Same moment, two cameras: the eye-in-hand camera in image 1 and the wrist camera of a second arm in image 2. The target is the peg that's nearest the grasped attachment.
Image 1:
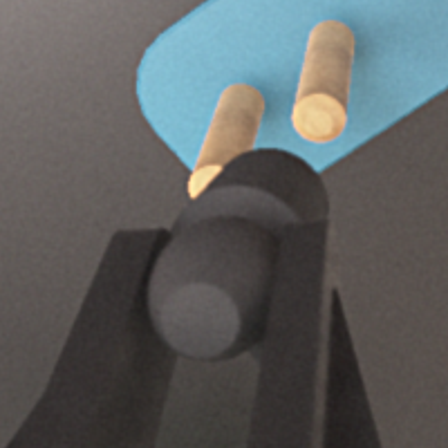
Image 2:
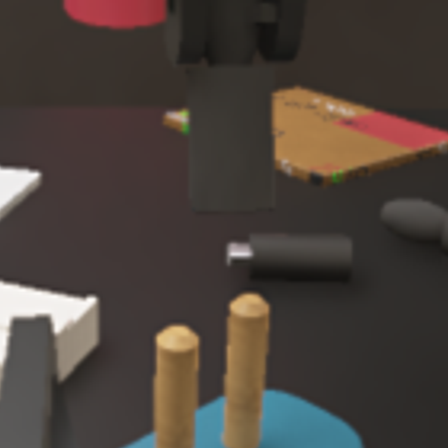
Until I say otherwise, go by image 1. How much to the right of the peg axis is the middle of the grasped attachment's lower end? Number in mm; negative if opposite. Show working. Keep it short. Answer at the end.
Leading end at (269, 206), peg at (318, 123)
Gap along the axis ≈ 18.3 mm
Pushed straight on, it lands at (283, 139)
Its miss has a component of 30.8 px to the left
Scale that way ≈ 7.64 px/mm
Offset = 30.8 / 7.64 = 4.0 mm
Answer: -4.0
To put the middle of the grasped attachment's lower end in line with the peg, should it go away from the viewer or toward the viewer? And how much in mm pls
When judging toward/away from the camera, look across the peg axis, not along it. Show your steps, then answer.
Image 1: leading end at (269, 206), peg at (318, 123)
Image 2: leading end at (232, 209), peg at (250, 299)
Let g be the gap along the axis, d the offset away from image 1's camera, and s the offset to the right in image 1
s ≈ -4.0 mm
In image 1 it looks 10.6 mm out along the axis: 0.42 g + 0.91 d + 0.03 s = 10.6
In image 2 it looks 14.8 mm out along the axis: 0.9 g - 0.44 d + 0.01 s = 14.8
Solving: g = 18.2 mm, d = 3.4 mm
Answer: 3.4 mm toward
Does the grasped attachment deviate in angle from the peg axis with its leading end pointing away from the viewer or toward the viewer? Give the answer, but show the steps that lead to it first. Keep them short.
If it were straight, the grasped attachment would be seen about 29° from end-on
It's seen about 14° from end-on
Its back end leans 29 - 14 = 15° toward the viewer, so its leading end points away from the viewer
Answer: Away
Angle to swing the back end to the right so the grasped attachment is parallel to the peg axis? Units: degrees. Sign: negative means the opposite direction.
+4
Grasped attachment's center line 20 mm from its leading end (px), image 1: (243, 248)
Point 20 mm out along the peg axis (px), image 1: (306, 195)
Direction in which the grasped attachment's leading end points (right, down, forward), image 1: [-0.04, -0.20, 0.98]
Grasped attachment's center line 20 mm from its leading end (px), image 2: (230, 87)
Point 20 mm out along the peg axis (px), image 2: (257, 193)
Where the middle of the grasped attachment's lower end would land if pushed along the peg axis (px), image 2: (227, 306)
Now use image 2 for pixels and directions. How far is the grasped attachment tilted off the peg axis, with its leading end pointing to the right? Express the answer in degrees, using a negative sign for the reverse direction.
+4
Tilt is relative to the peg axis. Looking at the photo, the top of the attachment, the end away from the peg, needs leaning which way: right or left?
right
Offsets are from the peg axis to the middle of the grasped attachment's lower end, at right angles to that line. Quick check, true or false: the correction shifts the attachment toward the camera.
False
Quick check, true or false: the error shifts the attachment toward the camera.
True
